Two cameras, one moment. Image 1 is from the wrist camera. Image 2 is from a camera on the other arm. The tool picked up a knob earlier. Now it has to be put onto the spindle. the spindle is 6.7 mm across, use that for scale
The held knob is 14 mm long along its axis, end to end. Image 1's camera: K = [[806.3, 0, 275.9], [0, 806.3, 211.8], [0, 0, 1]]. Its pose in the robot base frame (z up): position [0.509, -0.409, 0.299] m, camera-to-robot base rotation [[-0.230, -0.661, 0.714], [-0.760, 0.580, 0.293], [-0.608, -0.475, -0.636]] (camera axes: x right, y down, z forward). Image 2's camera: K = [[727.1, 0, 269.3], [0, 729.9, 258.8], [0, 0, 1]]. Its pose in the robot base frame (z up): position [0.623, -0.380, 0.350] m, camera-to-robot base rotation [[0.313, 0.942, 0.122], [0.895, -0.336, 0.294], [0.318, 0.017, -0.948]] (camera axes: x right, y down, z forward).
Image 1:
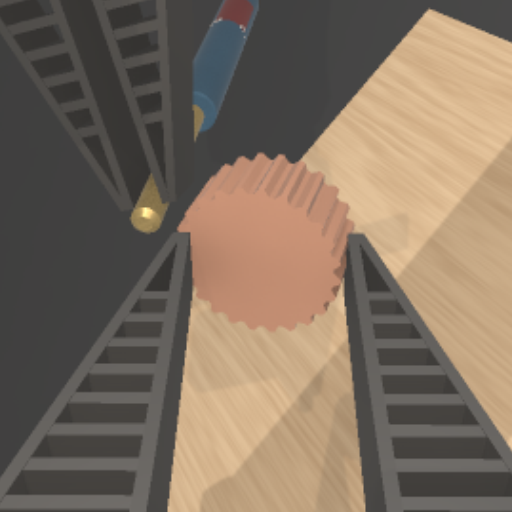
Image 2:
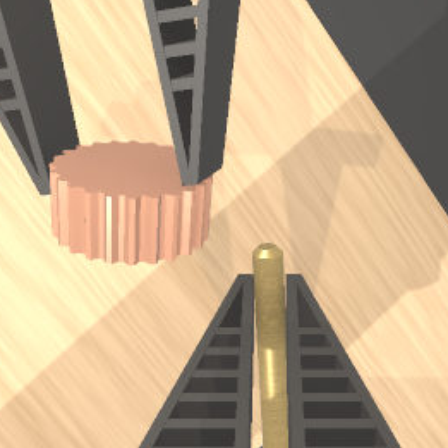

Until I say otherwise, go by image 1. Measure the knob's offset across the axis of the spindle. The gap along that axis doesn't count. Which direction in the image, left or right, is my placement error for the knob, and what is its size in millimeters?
Right, 26.6 mm
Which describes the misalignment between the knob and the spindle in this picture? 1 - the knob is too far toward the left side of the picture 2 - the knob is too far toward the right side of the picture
2
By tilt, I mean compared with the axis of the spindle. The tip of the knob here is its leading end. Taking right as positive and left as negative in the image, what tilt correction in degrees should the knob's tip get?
-9°
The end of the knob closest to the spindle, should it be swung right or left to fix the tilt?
It should be swung left.
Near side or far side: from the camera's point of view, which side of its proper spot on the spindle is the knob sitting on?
Near side
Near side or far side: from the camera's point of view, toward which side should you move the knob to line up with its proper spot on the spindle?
Far side
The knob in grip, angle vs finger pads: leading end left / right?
Right
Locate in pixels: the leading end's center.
[275, 225]
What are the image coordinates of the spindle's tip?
[144, 224]
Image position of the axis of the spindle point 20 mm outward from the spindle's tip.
[118, 280]
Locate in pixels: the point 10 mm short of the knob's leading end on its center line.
[262, 251]
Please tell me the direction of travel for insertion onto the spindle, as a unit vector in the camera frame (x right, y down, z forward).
[0.11, -0.55, 0.83]
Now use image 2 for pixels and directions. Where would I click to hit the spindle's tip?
[267, 246]
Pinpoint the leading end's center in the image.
[132, 228]
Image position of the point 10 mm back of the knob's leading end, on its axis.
[132, 185]
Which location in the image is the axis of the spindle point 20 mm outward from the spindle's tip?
[262, 153]
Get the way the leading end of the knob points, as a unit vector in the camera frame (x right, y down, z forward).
[-0.10, 0.88, 0.46]
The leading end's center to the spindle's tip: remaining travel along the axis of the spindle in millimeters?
3.5 mm
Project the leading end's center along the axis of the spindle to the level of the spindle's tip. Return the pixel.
[133, 244]
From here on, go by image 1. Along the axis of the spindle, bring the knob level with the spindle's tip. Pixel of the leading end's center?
[277, 216]
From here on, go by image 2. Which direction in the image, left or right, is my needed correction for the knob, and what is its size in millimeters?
Right, 28.4 mm
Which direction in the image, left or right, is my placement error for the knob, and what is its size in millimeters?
Left, 28.4 mm
